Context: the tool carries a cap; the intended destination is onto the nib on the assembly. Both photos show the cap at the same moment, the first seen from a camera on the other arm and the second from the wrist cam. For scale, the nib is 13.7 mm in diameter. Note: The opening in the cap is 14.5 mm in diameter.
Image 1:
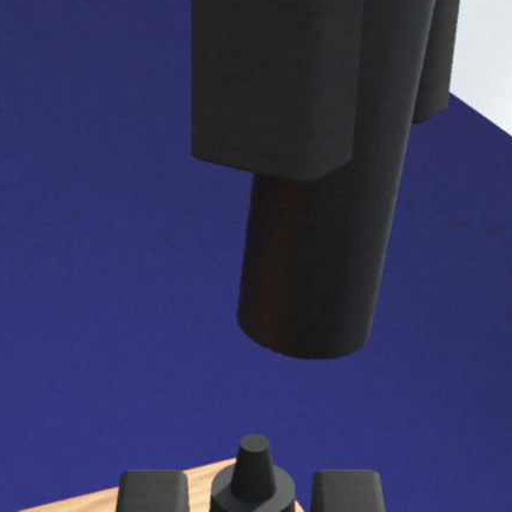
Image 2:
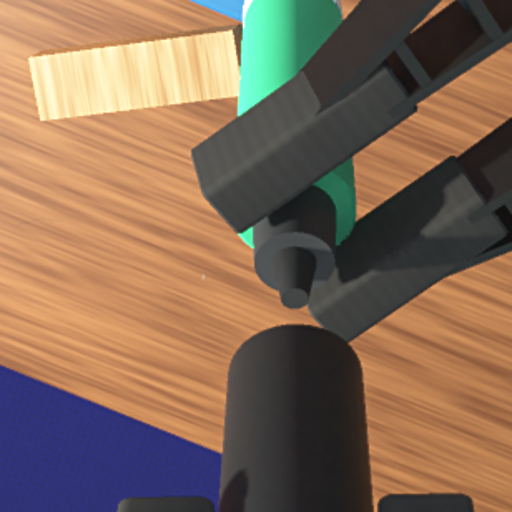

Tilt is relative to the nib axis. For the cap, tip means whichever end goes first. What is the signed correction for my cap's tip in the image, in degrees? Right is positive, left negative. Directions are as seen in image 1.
5°
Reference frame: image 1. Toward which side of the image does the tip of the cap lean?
Left
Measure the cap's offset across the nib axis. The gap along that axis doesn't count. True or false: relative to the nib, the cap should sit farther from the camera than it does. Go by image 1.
True
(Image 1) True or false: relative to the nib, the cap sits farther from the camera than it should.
False
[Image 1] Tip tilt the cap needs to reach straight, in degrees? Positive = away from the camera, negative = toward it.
-3°
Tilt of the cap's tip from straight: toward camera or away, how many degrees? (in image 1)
Away, 3°
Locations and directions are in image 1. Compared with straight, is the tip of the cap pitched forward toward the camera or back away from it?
The tip is pitched back away from the camera.
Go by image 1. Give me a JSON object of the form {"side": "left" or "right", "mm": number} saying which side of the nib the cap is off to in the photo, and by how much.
{"side": "right", "mm": 6}
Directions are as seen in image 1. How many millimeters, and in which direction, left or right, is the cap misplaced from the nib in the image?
6 mm, right
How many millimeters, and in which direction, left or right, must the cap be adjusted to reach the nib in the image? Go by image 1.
6 mm, left
